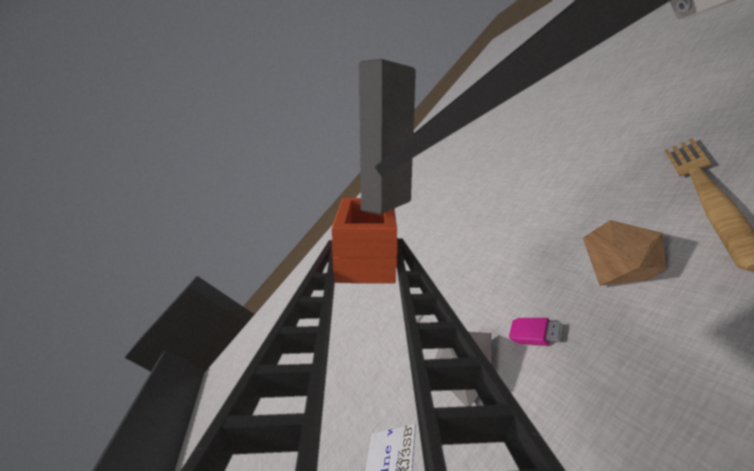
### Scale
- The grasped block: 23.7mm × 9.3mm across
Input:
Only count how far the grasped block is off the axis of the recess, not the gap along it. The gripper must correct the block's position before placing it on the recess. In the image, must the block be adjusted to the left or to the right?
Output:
To the left
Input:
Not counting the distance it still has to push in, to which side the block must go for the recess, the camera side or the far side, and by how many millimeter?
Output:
To the far side, 2 mm.
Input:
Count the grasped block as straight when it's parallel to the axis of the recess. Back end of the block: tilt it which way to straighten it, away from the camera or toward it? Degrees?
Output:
Toward the camera, 3°
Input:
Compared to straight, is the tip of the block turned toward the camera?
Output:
Yes
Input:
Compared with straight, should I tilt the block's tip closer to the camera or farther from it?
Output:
Farther from the camera.
